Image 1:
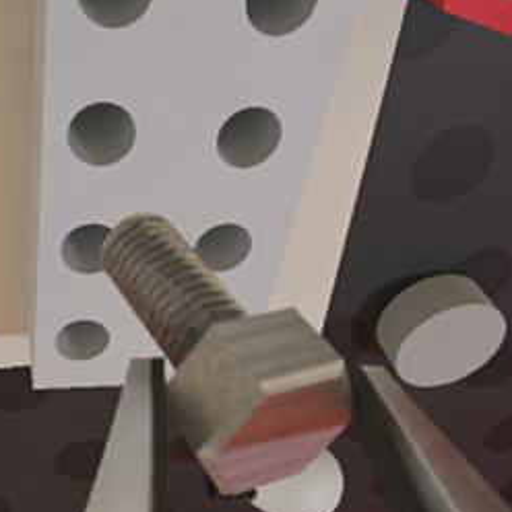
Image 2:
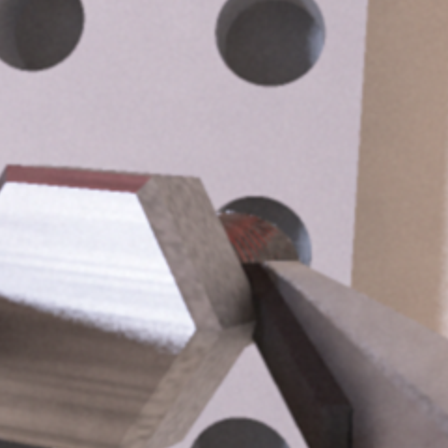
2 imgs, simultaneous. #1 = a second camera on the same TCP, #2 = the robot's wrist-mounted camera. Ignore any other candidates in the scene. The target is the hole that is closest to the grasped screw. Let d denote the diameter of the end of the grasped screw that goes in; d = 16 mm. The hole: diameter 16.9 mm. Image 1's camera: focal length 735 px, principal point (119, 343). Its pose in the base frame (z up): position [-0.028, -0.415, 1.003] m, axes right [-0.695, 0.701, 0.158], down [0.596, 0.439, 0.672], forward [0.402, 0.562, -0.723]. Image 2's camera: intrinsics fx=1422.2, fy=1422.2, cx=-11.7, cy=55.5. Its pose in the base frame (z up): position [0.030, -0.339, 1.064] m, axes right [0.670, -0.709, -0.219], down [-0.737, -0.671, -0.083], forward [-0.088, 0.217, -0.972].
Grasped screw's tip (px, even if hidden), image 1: (136, 245)
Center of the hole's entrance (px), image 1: (101, 135)
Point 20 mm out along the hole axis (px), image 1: (114, 176)
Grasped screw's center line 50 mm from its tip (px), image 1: (276, 425)
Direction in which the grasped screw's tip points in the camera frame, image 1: [-0.41, -0.63, 0.66]
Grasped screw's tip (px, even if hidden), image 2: (241, 277)
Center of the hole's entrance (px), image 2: (255, 250)
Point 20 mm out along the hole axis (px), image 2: (250, 257)
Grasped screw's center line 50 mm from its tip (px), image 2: (72, 308)
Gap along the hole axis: 47.9 mm
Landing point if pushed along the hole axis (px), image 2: (256, 255)
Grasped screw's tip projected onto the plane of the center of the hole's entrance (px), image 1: (101, 132)
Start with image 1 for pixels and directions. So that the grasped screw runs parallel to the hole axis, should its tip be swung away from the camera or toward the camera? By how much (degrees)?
Away, 4 deg
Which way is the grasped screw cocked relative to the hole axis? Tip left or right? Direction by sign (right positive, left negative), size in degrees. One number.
-14
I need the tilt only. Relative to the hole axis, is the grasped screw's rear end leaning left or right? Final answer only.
Right
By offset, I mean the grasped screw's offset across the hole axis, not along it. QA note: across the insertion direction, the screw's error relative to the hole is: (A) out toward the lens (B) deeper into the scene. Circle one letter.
A
